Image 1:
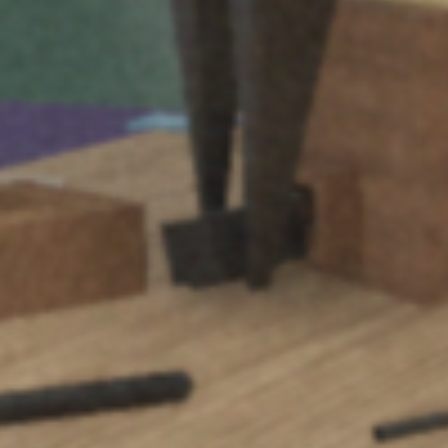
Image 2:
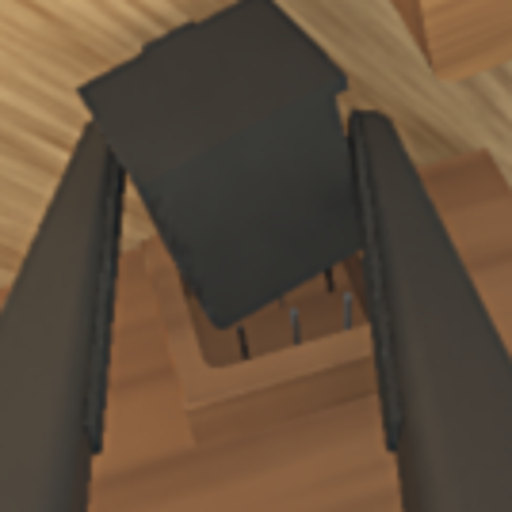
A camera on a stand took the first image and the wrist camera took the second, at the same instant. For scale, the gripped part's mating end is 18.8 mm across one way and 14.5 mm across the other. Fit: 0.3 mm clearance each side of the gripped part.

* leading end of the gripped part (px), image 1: [281, 229]
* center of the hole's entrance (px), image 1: [295, 214]
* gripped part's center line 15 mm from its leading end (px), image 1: [227, 242]
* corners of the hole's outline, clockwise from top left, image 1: [274, 176], [315, 187], [317, 252], [276, 239]
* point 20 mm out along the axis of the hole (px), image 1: [218, 223]
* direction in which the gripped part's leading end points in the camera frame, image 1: [0.77, -0.17, 0.61]
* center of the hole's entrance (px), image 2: [275, 284]
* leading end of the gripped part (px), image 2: [264, 242]
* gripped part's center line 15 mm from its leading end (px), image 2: [231, 154]
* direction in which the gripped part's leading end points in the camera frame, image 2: [0.25, 0.67, 0.70]
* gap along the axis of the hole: 3.8 mm
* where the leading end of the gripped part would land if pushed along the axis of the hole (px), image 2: [266, 260]
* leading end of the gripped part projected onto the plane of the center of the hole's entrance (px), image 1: [295, 227]

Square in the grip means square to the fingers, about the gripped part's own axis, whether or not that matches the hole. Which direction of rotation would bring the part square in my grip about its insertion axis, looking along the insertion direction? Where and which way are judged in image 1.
Clockwise

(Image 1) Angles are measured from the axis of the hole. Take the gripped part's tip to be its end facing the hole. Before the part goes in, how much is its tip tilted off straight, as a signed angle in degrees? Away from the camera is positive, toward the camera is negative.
+6°

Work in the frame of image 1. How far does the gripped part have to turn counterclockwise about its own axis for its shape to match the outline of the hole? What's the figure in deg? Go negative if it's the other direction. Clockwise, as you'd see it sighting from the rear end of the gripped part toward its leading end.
-12

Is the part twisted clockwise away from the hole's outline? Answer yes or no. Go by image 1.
No

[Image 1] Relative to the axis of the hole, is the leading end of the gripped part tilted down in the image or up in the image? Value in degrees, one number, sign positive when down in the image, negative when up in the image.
-6

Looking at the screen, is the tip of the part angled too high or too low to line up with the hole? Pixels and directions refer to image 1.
Too high

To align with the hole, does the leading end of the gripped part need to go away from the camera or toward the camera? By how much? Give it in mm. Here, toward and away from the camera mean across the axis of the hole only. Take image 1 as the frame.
toward, 0.7 mm

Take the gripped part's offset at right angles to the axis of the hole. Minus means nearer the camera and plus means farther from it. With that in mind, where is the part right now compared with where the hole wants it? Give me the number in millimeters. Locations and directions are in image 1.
+0.7 mm

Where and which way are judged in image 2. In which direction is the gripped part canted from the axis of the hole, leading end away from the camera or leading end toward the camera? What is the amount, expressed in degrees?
toward, 3°

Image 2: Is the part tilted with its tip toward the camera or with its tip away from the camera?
It's tilted 3° with its tip toward the camera.
